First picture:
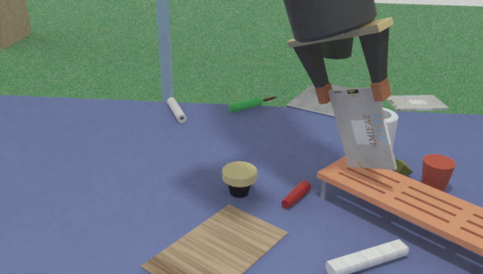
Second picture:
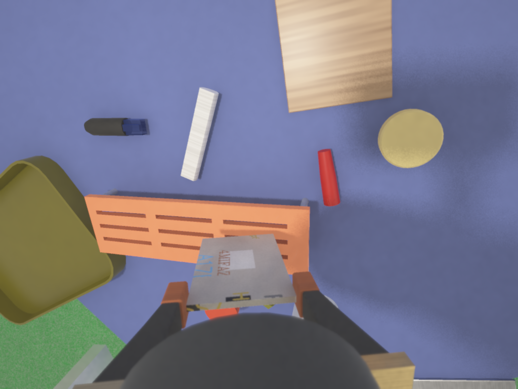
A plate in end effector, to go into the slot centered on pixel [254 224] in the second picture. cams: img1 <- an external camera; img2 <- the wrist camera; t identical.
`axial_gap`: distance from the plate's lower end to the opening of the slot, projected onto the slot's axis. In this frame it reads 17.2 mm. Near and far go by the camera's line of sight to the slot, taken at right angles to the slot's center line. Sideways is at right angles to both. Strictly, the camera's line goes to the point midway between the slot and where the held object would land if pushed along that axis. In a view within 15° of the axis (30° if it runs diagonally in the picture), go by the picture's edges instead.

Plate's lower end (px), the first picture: (371, 167)
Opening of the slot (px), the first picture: (361, 182)
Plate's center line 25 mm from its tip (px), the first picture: (365, 141)
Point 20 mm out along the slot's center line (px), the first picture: (364, 163)
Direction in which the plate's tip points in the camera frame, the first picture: [0.30, 0.91, 0.28]
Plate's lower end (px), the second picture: (238, 238)
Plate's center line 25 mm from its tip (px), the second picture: (239, 254)
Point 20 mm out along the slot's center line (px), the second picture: (246, 238)
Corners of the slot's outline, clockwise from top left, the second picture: (222, 219), (287, 224), (287, 228), (223, 224)
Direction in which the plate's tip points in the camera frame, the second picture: [-0.08, -0.25, 0.96]
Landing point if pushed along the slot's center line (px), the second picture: (245, 226)
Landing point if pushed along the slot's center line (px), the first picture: (369, 184)
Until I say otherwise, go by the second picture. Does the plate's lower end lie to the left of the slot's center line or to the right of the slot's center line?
Left
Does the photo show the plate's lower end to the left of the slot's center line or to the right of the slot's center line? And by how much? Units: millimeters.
4 mm left
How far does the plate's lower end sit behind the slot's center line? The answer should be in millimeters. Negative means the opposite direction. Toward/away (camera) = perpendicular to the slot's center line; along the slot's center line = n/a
+5
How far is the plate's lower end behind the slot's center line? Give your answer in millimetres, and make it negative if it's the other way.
+5
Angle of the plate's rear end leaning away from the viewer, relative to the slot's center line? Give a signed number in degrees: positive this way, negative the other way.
-16
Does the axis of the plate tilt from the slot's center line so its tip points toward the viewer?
No
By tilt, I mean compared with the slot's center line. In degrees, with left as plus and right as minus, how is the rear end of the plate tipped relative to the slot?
-13°
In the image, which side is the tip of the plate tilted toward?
Left
